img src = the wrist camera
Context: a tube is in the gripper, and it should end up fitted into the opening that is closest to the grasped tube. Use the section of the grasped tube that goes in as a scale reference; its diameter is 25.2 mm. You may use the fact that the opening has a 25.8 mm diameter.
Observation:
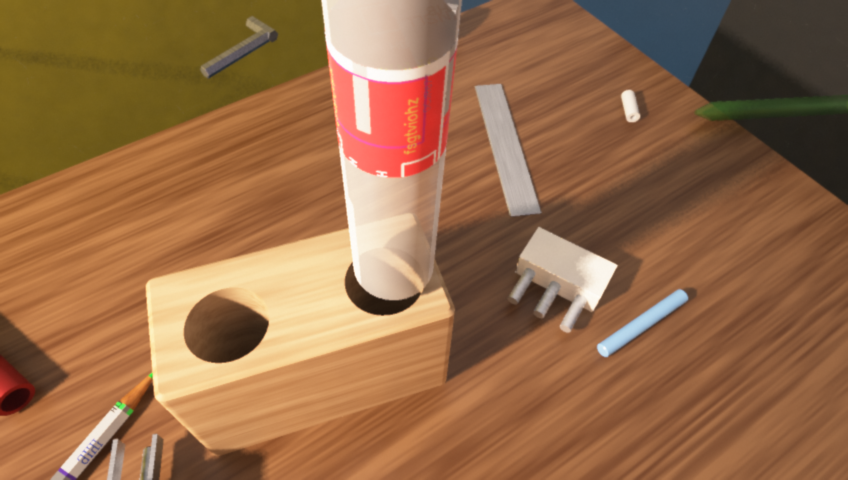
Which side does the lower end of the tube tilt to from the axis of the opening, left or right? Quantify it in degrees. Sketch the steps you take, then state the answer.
Lower end at (393, 266)
50 mm back along its center line: (393, 164)
If it were straight, that would be at (388, 159)
The difference has a component of 4.4 px right
At about 4.03 px/mm, that's 4.4 / 4.03 = 1.1 mm
Its tail end leans asin(1.1 / 50) = 1° that way, so its lower end points left
Answer: Left, 1°
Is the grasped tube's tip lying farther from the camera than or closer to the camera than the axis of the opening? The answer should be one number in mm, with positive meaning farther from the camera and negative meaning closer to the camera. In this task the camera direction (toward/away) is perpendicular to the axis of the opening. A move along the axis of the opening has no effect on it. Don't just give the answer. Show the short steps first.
Lower end at (393, 266), opening at (384, 280)
Gap along the axis ≈ 4.4 mm
Pushed straight in, it lands at (394, 273)
Its miss has a component of 6.1 px farther from the camera
Scale that way ≈ 2.64 px/mm
Offset = 6.1 / 2.64 = 2.3 mm
Answer: +2.3
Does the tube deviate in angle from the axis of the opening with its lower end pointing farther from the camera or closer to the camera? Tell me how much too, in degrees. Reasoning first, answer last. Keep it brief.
If it were straight, the tube would be seen about 32° from end-on
It's seen about 30° from end-on
Its tail end leans 32 - 30 = 2° closer to the camera, so its lower end points farther from the camera
Answer: Farther, 2°
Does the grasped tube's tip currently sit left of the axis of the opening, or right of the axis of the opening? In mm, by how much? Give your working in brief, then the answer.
Lower end at (393, 266), opening at (384, 280)
Gap along the axis ≈ 4.4 mm
Pushed straight in, it lands at (394, 273)
Its miss has a component of 10.2 px right
Scale that way ≈ 3.09 px/mm
Offset = 10.2 / 3.09 = 3.3 mm
Answer: Right, 3.3 mm
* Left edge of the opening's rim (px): (344, 282)
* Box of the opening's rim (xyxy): [344, 247, 424, 315]
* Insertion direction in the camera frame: [-0.02, 0.57, 0.82]
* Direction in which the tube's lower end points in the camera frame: [-0.04, 0.54, 0.84]
